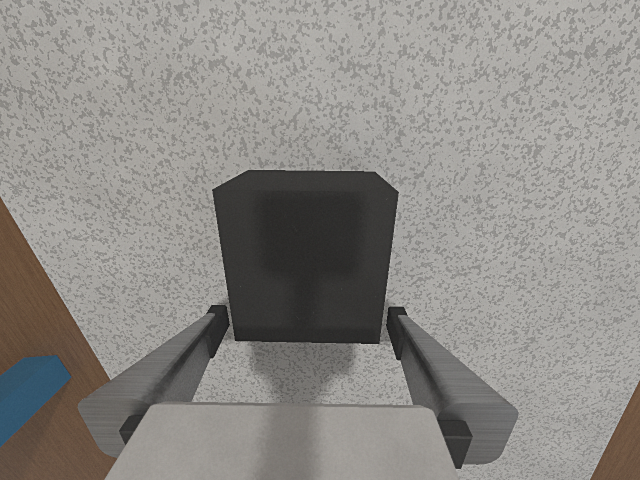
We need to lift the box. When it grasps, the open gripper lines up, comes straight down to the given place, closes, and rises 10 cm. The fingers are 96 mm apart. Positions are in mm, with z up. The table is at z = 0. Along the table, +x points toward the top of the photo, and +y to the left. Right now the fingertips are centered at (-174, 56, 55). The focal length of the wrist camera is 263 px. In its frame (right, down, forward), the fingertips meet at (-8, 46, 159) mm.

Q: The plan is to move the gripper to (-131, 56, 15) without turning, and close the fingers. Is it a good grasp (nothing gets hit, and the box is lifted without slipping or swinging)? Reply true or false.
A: true

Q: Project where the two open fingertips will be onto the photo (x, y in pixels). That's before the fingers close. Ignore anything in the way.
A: (239, 225) and (380, 225)

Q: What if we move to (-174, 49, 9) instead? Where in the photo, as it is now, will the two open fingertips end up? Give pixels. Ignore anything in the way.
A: (258, 276) and (383, 276)
